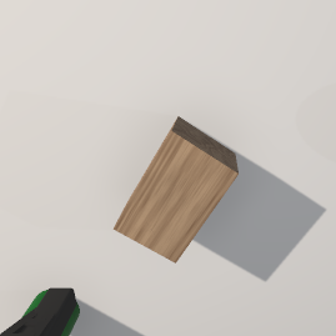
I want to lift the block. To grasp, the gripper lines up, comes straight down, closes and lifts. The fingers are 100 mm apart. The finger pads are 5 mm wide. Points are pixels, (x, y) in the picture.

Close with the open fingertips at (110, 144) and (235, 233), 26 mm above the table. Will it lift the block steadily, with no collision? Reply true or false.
true
